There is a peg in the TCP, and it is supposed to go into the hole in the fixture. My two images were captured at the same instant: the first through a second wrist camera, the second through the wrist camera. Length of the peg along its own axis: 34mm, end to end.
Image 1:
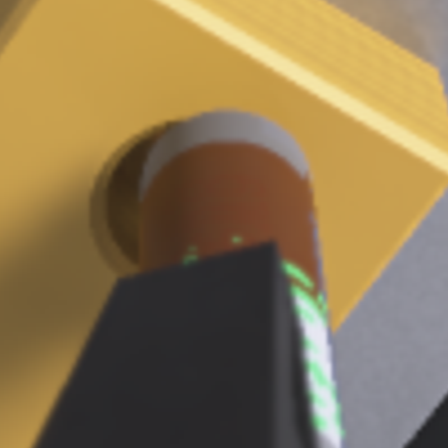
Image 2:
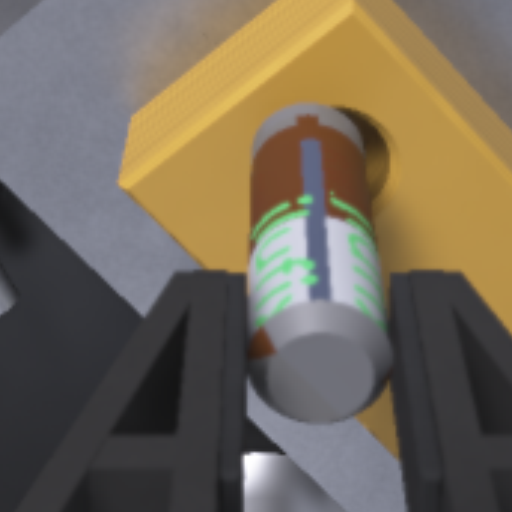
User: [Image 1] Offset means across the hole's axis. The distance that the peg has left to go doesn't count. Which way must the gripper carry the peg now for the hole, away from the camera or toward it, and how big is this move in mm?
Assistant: Away from the camera, 3 mm.

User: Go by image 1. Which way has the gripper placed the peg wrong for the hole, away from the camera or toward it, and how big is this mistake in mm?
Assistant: Toward the camera, 3 mm.

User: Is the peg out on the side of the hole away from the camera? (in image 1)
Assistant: No

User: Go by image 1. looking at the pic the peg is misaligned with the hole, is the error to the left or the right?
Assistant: to the right

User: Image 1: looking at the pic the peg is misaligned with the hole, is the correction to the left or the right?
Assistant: to the left

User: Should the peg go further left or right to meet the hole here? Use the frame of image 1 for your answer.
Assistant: left
